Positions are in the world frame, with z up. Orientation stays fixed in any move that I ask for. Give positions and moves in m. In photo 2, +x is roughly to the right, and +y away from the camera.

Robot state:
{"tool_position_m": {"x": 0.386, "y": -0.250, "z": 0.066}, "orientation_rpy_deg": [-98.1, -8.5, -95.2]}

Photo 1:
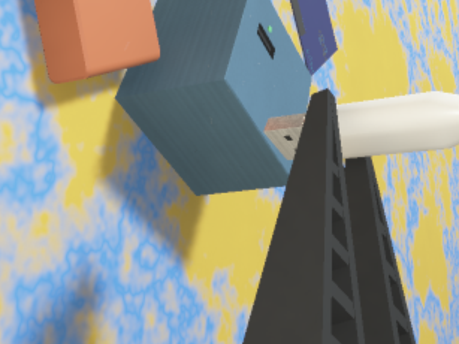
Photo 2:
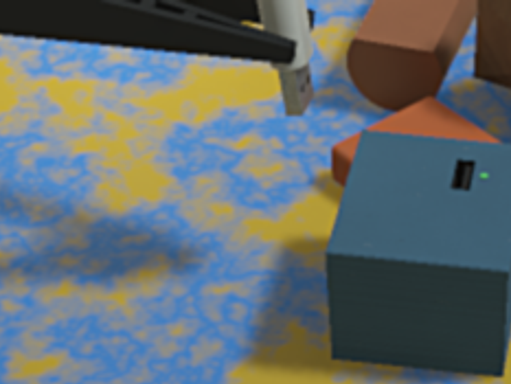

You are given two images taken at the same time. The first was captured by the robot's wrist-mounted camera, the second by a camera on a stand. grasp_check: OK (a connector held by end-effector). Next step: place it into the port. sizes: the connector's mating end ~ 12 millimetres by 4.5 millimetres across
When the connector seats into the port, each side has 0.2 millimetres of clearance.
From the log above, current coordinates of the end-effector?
{"x": 0.386, "y": -0.250, "z": 0.066}
